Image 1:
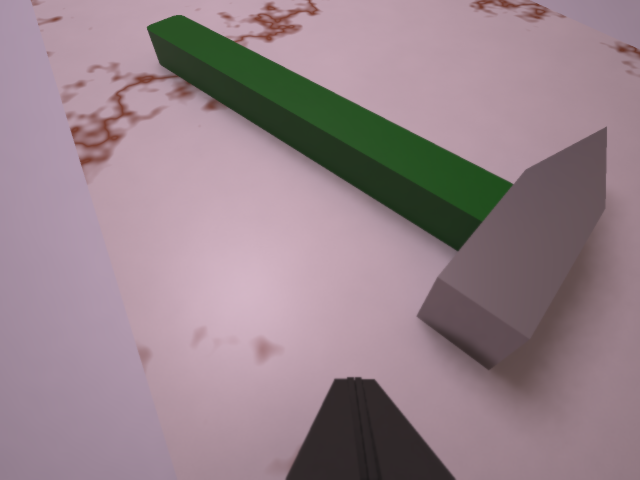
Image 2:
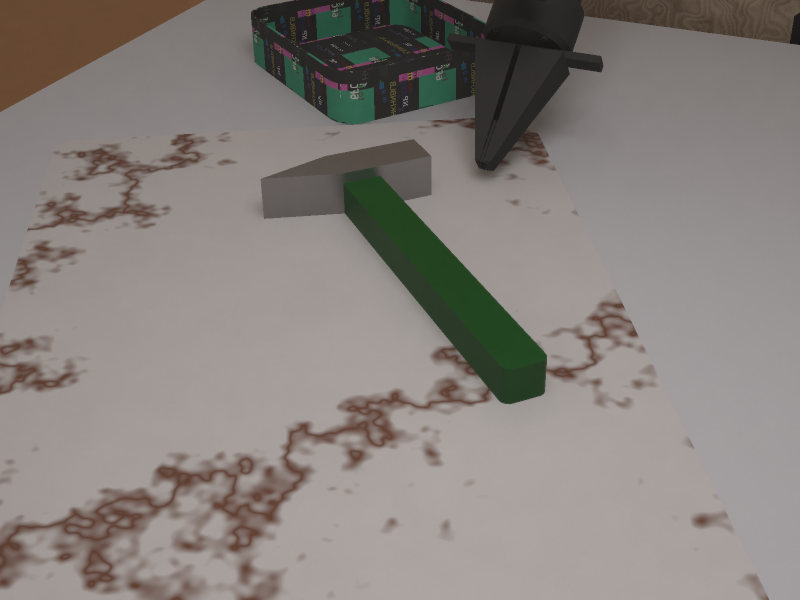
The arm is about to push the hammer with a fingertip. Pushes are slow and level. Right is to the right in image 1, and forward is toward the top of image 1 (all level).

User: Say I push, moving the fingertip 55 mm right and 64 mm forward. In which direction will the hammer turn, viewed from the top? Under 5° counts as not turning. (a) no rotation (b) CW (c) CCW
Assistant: a

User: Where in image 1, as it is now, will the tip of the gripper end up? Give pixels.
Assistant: (485, 222)

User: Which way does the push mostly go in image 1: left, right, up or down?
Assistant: up

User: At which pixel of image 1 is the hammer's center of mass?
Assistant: (487, 220)

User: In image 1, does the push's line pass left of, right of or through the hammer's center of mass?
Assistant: Through it
